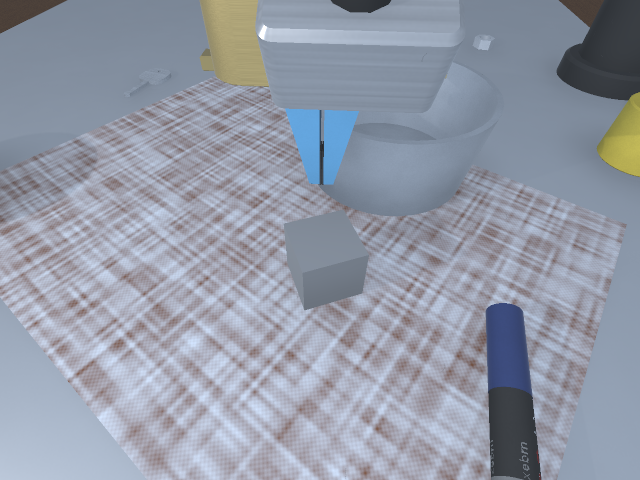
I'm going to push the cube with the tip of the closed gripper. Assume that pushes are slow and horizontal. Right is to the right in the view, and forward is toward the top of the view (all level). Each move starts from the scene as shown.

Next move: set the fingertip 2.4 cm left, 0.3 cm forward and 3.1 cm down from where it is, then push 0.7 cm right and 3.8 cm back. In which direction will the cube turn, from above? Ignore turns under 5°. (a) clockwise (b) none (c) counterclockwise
c

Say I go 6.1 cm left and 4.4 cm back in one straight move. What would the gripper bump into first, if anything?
Nothing

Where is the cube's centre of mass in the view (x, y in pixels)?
(324, 259)

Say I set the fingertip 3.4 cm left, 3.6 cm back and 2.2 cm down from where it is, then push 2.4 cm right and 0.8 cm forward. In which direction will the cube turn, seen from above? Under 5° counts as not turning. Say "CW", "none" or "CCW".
CW

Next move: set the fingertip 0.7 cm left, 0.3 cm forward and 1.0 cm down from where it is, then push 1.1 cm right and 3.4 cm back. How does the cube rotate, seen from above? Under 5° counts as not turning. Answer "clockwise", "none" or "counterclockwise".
clockwise

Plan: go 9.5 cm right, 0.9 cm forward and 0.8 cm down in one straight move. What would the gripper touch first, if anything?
The pan

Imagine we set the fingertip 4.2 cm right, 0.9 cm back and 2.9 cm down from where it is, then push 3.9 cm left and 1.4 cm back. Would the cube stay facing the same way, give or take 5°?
No

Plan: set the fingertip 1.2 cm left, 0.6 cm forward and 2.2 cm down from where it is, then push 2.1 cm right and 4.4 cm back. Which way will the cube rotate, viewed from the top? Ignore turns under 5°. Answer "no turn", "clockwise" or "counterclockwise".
clockwise

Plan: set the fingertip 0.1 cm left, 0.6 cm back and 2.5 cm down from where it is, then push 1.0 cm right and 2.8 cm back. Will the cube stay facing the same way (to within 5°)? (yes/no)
no
